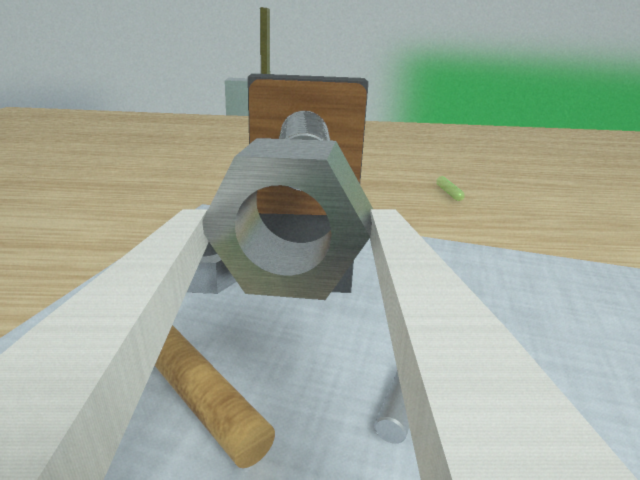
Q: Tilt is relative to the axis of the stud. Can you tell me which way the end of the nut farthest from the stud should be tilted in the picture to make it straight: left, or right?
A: Right
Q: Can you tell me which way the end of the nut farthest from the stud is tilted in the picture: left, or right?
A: Left
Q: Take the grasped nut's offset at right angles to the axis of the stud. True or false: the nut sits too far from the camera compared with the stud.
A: False
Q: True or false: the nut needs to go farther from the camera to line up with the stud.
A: True
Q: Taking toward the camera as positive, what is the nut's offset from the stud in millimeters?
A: 1 mm
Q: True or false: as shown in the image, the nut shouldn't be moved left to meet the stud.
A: True
